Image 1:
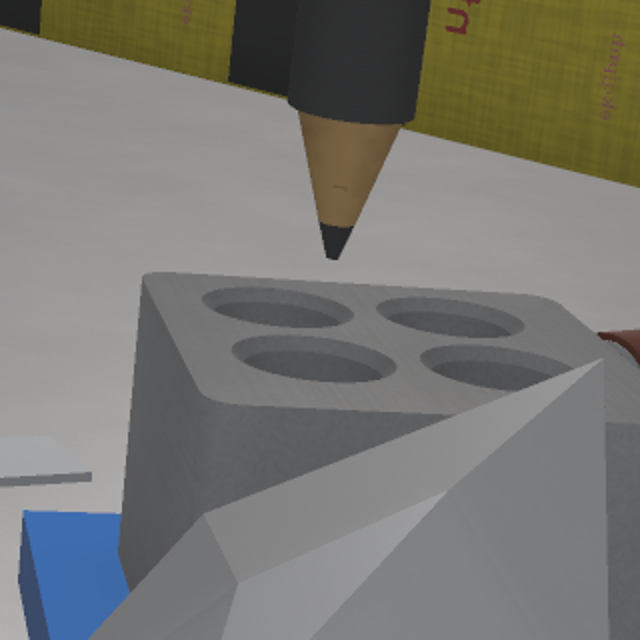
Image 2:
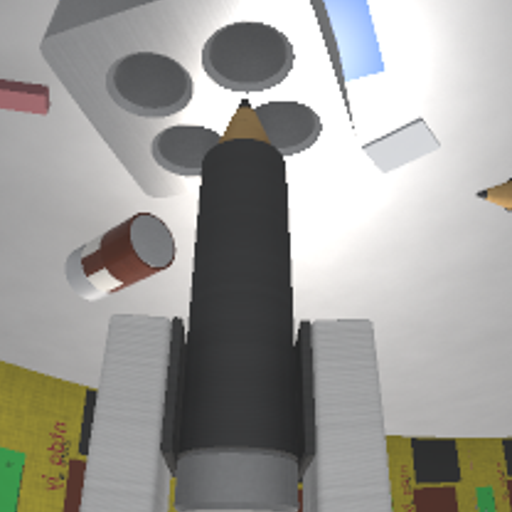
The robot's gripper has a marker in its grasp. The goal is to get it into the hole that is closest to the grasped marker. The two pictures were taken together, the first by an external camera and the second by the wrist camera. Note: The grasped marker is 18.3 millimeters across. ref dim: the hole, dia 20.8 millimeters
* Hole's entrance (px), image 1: (314, 357)
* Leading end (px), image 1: (332, 258)
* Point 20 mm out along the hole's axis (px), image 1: (329, 225)
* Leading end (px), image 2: (245, 100)
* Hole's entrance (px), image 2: (248, 59)
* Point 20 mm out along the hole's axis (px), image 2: (248, 113)
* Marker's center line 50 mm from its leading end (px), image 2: (242, 280)
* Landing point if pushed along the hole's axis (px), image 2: (244, 60)
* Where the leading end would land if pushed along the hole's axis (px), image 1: (320, 358)

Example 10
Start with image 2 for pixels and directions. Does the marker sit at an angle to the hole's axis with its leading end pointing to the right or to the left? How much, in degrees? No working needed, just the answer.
Right, 1 degree

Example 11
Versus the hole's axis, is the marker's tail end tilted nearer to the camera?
Yes

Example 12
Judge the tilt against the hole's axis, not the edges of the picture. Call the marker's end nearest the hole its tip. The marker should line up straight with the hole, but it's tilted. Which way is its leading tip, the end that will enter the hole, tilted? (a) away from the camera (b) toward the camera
a

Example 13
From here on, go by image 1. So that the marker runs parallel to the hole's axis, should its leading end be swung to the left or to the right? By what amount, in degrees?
0 degrees

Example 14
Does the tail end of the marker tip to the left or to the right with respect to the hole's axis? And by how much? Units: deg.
0 degrees
